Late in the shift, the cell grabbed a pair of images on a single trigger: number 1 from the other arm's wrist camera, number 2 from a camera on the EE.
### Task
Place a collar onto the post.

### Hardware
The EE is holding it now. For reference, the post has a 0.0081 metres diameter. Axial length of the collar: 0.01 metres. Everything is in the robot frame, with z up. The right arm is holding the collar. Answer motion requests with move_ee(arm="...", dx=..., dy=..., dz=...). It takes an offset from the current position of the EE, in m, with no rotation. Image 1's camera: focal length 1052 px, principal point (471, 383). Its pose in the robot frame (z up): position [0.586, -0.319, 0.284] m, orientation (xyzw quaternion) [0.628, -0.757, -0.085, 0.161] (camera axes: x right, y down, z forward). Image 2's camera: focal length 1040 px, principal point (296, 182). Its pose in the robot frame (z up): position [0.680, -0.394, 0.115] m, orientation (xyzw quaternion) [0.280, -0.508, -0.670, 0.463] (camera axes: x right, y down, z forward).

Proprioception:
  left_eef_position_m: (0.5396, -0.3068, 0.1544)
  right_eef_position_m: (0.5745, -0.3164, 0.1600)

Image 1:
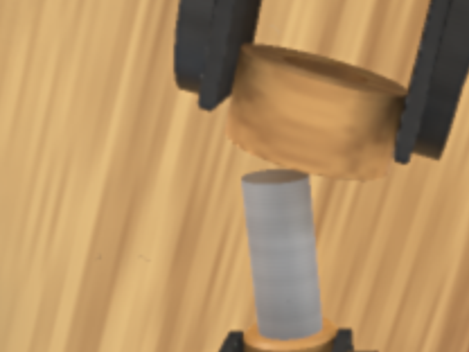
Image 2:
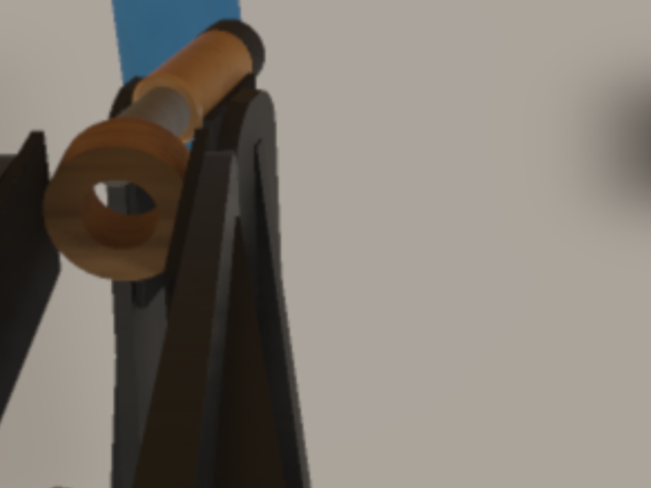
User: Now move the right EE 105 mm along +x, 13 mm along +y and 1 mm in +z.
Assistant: move_ee(arm="right", dx=0.1050, dy=0.0130, dz=0.0010)
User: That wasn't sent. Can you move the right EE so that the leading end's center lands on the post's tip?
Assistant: move_ee(arm="right", dx=-0.0022, dy=0.0043, dz=-0.0022)
